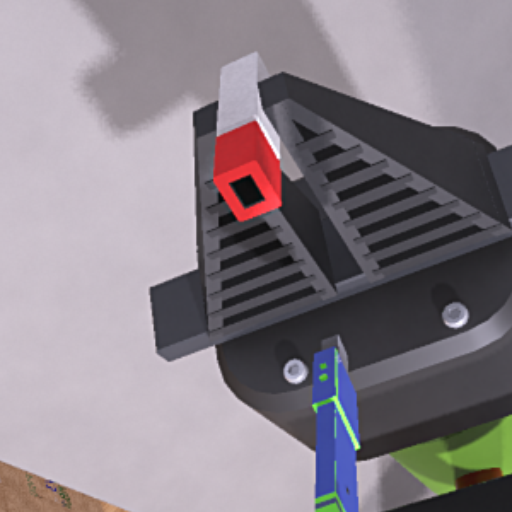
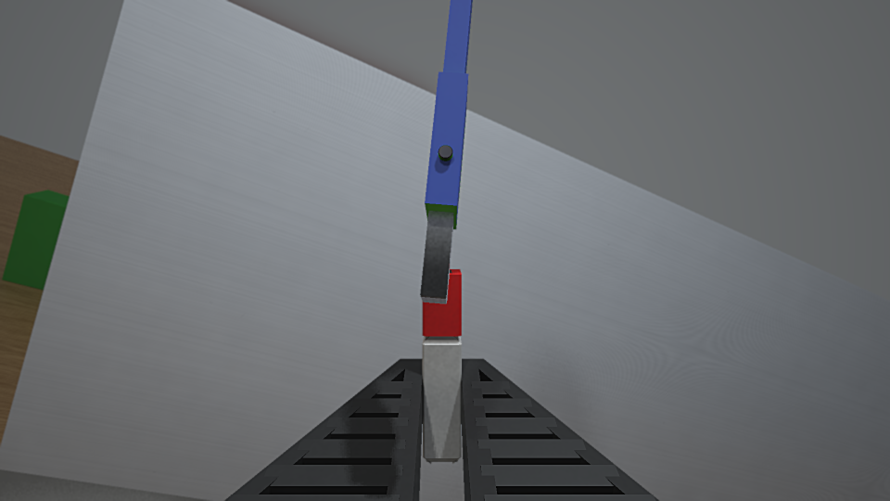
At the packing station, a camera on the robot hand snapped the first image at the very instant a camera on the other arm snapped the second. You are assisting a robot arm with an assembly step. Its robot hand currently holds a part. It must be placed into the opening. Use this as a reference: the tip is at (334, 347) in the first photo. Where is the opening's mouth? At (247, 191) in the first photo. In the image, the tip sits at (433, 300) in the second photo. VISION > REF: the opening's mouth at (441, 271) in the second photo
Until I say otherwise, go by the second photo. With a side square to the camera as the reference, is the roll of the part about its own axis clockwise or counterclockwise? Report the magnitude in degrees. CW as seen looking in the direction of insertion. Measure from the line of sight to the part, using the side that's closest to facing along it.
3° clockwise

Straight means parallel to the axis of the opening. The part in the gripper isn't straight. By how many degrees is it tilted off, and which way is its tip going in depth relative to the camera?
19°, tip toward the camera

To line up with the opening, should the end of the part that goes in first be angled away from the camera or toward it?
away

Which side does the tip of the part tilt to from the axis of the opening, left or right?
Left

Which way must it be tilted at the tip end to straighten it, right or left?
right

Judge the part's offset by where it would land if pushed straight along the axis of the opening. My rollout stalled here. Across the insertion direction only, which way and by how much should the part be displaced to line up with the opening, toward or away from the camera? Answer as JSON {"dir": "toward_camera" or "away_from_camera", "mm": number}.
{"dir": "away_from_camera", "mm": 33.0}

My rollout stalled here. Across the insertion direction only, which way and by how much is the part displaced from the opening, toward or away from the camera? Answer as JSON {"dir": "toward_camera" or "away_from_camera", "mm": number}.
{"dir": "toward_camera", "mm": 33.0}

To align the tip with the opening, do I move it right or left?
Right

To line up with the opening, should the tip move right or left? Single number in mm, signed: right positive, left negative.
1.1

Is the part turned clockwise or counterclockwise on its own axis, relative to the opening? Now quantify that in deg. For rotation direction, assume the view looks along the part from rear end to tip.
2° clockwise
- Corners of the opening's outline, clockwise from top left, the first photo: (230, 183), (249, 175), (264, 199), (245, 207)
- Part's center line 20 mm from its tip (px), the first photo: (335, 405)
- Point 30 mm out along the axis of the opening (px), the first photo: (244, 337)
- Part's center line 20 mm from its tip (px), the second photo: (449, 139)
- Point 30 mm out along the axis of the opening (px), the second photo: (441, 104)
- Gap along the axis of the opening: 0.9 mm
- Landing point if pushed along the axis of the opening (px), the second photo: (433, 308)
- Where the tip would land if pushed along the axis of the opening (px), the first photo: (334, 344)
